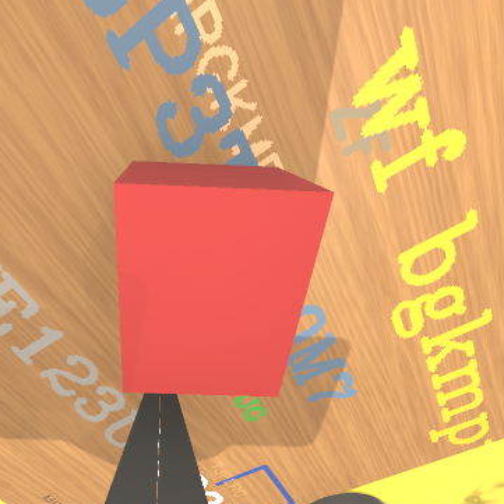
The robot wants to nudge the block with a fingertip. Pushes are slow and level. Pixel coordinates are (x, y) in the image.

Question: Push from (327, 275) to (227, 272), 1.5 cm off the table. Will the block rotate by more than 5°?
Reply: No.
